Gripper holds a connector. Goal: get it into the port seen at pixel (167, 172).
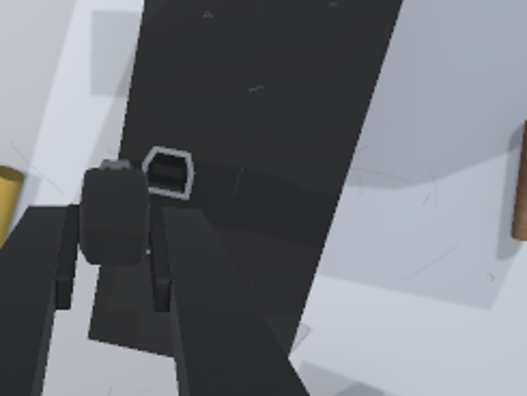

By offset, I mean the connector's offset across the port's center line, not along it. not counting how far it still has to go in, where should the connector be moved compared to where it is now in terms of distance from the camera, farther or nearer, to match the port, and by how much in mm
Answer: nearer, 4.2 mm
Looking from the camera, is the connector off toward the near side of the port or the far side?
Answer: Far side
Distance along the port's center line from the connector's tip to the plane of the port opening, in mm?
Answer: 0.7 mm
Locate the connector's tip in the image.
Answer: [115, 175]
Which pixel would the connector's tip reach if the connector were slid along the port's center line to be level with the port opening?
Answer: [116, 174]
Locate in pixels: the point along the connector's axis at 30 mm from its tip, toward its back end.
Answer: [114, 235]
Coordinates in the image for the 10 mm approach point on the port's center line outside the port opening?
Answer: [163, 188]
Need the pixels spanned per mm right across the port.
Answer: 4.7
